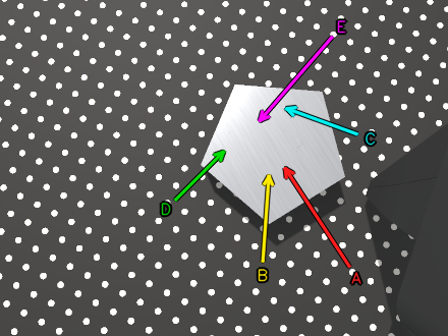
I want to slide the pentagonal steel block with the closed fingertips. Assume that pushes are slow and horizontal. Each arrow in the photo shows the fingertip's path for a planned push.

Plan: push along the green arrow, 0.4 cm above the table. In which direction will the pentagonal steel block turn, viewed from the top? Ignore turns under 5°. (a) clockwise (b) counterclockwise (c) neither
a
